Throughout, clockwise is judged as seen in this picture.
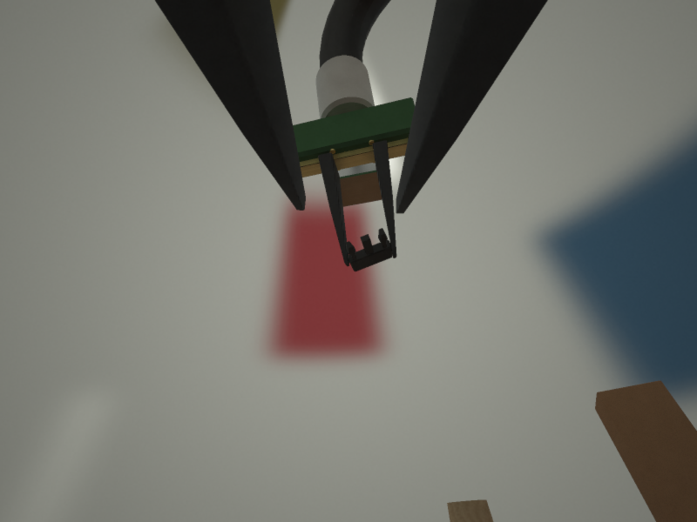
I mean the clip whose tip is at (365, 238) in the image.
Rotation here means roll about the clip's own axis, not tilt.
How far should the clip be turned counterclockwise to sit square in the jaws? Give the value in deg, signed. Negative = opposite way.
-12.3
